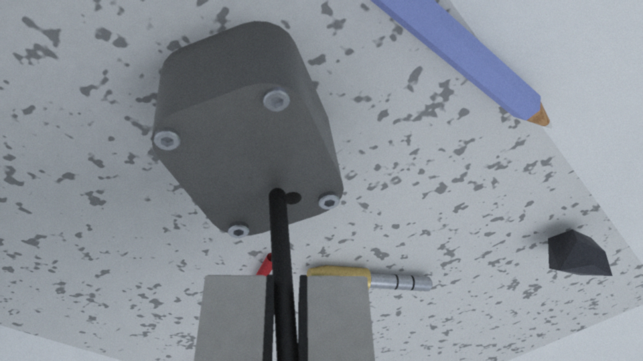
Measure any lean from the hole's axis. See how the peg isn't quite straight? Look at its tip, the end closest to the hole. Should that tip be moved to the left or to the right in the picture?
Left
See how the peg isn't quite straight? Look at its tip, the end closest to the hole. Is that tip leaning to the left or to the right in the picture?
Right
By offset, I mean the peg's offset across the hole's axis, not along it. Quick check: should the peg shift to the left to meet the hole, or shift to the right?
It should shift to the right.
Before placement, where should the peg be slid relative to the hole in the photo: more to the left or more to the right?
It should be slid more to the right.
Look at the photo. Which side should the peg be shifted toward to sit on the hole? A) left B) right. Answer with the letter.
B
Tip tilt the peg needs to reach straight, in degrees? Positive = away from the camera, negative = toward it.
+2°
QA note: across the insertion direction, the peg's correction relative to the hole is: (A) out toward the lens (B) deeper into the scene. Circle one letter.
B
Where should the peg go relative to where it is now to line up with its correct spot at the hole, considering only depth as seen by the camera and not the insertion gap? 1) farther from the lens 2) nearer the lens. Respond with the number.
1
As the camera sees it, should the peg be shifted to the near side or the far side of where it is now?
the far side
